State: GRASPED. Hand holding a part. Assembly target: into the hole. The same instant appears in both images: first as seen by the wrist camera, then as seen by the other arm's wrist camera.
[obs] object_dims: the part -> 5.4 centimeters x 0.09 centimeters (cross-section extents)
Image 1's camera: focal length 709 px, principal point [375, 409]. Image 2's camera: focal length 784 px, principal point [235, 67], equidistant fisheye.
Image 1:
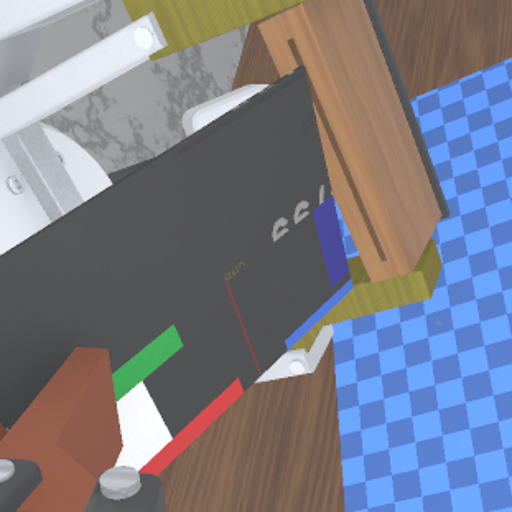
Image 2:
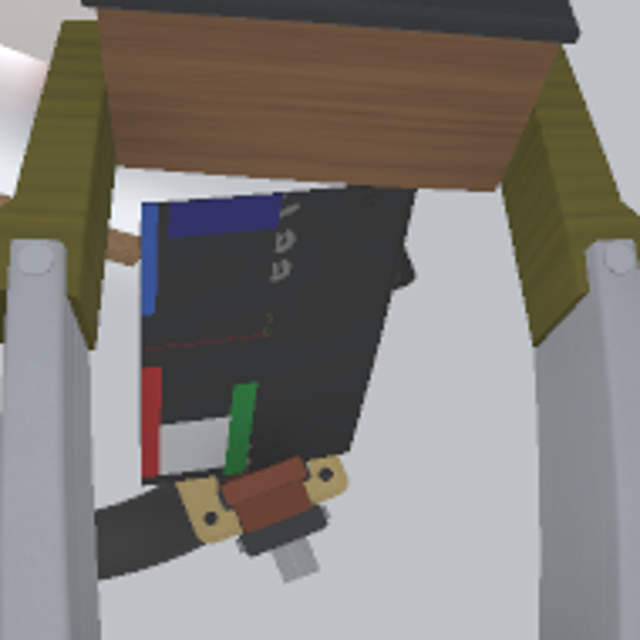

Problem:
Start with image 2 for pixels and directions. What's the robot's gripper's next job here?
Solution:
Swing the part's back end 20° away from the viewer, pivoting on its leading end. Roll it 17° anticlockwise, as seen from its back end. Move the part 2.8 mm to the right. Then slide it straight in.

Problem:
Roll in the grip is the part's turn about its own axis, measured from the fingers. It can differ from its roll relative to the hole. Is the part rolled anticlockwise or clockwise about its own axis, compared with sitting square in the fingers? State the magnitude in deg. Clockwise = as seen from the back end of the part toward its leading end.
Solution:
14° anticlockwise

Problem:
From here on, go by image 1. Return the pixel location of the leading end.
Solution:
[330, 189]

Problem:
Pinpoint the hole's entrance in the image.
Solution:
[341, 159]

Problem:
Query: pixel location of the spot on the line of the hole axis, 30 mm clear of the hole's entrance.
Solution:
[294, 211]

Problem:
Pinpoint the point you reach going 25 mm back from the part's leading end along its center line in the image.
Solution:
[258, 247]

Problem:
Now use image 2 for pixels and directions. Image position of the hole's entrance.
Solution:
[309, 154]

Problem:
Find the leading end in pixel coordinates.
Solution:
[287, 192]

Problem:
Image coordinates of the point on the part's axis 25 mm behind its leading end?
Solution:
[273, 294]

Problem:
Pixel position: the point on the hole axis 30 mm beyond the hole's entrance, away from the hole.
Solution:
[293, 247]

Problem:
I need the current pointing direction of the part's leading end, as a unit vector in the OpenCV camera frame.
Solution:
[0.07, -0.90, -0.42]

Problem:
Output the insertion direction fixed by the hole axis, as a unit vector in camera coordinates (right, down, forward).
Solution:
[0.03, -0.71, -0.71]

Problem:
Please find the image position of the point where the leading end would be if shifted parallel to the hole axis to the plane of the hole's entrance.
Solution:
[293, 151]

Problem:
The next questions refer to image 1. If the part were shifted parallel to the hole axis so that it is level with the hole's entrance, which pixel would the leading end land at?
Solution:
[347, 169]

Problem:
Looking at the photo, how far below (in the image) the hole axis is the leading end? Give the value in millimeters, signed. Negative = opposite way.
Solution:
2.4

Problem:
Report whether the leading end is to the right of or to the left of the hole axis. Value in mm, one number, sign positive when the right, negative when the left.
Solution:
1.5

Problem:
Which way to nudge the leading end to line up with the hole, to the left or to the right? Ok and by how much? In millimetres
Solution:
1.5 mm left
